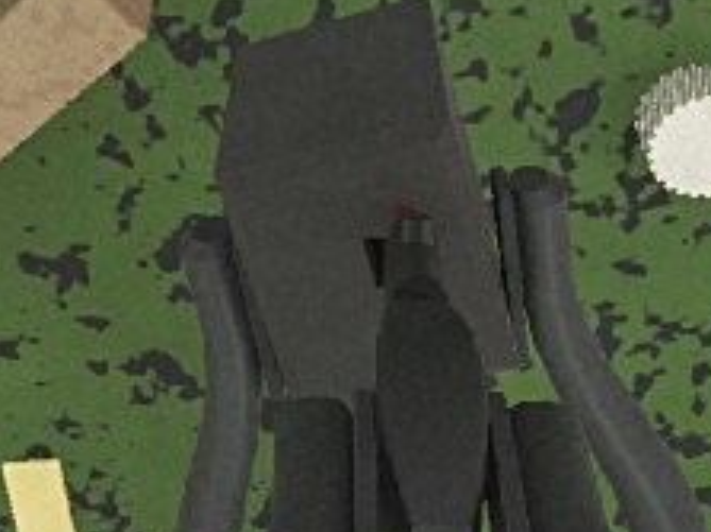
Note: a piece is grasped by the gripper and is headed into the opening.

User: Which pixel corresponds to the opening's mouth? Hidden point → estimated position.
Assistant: (382, 260)
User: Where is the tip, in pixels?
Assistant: (408, 225)
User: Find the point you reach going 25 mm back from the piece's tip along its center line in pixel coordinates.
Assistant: (417, 325)
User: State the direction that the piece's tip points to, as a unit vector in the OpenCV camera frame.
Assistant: [0.02, -0.40, 0.92]
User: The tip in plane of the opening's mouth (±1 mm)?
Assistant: yes
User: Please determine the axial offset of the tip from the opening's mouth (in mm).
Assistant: 0
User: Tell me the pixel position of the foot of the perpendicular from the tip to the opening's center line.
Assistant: (382, 261)
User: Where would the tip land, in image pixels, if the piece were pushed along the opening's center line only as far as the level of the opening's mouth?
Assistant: (408, 225)
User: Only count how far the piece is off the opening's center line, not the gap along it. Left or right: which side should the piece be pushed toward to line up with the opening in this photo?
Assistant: left
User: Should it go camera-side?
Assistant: No.
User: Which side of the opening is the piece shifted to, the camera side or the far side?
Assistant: The camera side, 5 mm.
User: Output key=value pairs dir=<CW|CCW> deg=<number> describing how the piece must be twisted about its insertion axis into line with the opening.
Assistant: dir=CCW deg=17
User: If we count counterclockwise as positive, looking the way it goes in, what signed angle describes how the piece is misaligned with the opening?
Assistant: -17°
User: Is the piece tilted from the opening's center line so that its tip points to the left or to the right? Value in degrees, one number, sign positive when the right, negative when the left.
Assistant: 0
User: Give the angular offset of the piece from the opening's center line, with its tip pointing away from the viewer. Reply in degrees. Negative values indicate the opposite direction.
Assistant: 0
